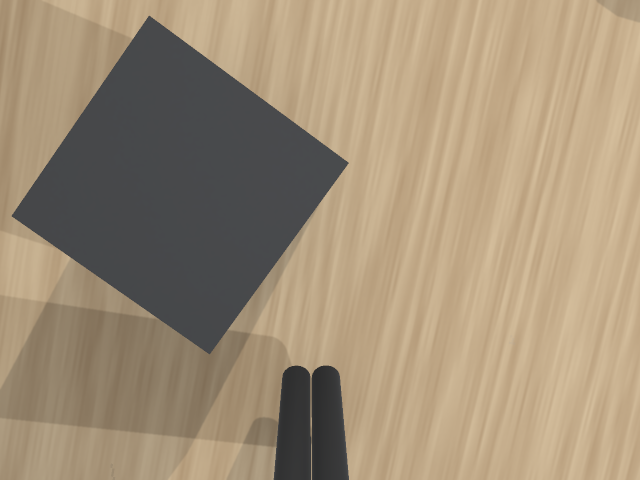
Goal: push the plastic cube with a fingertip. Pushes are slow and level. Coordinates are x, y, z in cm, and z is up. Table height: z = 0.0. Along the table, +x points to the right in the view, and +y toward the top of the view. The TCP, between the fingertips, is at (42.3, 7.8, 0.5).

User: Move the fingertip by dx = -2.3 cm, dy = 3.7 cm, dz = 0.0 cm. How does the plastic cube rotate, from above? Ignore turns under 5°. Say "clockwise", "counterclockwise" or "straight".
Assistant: clockwise
